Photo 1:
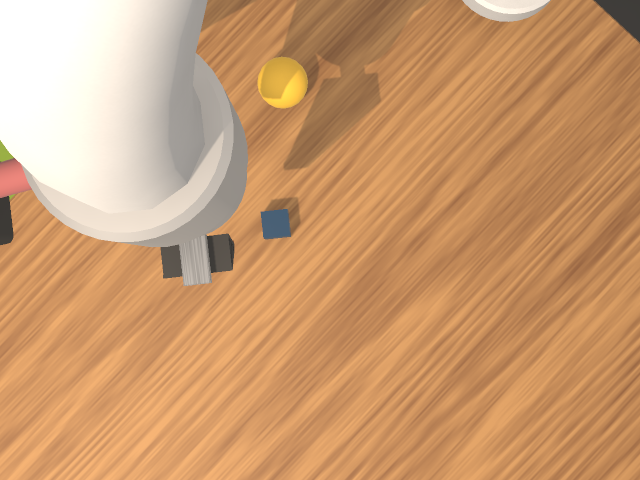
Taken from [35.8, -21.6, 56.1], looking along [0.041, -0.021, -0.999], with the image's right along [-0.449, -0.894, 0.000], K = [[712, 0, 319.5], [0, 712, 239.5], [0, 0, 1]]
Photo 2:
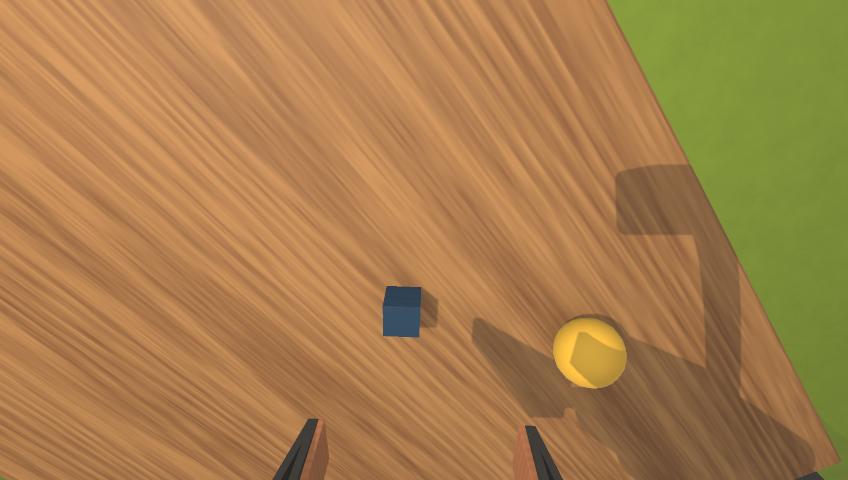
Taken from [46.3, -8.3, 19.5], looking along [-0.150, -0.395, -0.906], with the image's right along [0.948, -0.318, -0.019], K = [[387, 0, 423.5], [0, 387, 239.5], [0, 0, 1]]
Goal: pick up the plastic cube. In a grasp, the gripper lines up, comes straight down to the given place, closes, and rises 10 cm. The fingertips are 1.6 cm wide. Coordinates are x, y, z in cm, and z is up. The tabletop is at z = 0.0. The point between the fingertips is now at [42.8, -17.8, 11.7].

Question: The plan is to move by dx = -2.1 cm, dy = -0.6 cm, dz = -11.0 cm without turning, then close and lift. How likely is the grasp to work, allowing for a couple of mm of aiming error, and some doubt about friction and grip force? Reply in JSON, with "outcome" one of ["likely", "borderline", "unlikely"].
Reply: {"outcome": "borderline"}
